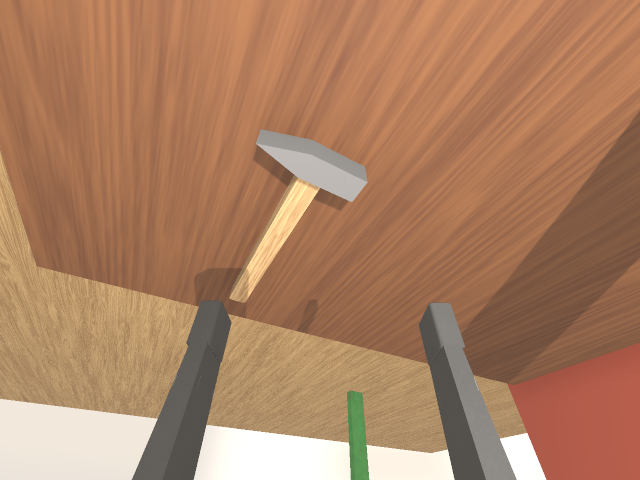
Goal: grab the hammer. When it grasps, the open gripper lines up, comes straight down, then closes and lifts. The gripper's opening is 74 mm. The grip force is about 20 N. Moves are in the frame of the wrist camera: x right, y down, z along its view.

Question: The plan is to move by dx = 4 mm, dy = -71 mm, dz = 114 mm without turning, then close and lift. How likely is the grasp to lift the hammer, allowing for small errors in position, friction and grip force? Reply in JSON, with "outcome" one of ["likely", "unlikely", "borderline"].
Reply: {"outcome": "likely"}
